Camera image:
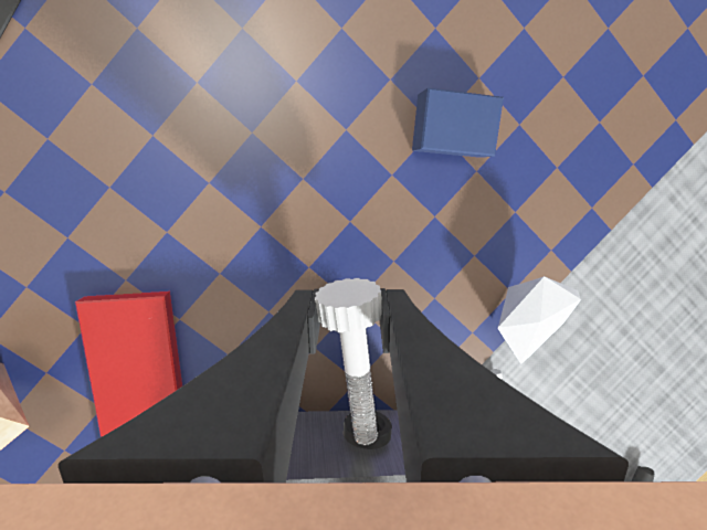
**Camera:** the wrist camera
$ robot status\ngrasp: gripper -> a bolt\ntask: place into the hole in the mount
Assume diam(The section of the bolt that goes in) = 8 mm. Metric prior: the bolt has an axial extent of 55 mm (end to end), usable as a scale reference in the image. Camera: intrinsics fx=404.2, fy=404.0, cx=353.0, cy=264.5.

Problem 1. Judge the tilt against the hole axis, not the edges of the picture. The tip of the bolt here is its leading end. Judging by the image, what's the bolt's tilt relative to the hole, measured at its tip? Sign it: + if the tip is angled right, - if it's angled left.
8.9°
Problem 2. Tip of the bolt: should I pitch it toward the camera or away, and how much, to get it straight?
Toward, 10.8°
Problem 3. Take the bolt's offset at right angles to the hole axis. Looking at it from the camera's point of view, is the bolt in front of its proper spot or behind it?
front
